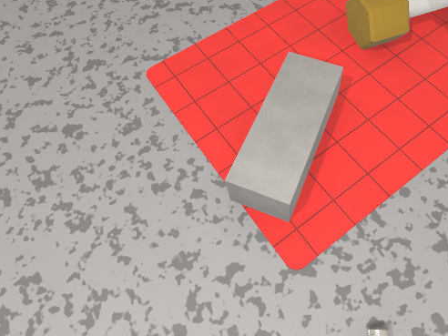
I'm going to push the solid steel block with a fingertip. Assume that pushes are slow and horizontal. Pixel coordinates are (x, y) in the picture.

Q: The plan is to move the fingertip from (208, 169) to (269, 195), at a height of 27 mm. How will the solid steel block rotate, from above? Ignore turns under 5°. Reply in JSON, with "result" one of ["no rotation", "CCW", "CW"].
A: {"result": "CCW"}

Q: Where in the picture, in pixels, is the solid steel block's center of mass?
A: (288, 131)

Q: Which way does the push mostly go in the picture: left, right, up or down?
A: right
